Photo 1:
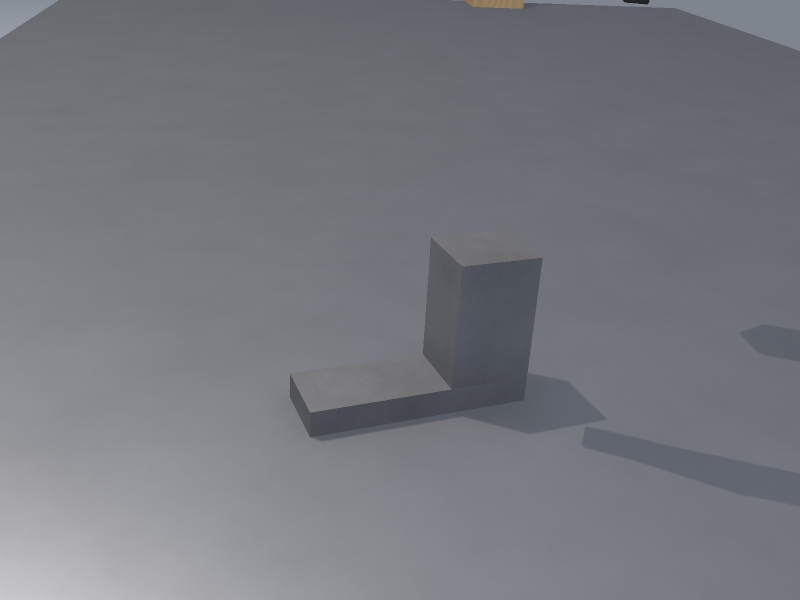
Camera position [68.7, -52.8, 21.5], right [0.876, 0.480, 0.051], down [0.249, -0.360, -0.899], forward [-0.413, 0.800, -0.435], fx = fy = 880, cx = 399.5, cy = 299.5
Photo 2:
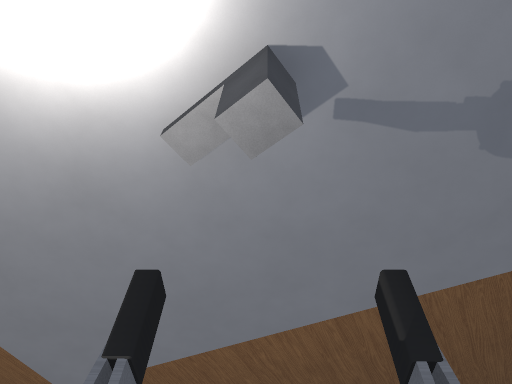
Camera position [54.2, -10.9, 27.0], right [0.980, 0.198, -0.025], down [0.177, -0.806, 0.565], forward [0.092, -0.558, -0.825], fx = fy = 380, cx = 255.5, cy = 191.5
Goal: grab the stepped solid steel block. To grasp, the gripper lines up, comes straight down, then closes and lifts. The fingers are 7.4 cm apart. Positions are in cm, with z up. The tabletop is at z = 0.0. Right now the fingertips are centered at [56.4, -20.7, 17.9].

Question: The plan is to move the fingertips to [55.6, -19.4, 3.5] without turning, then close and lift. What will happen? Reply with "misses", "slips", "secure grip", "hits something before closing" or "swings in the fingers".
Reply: secure grip

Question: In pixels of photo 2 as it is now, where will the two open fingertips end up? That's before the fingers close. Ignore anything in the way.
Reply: [202, 96] and [318, 94]

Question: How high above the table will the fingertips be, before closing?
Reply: 3.5 cm
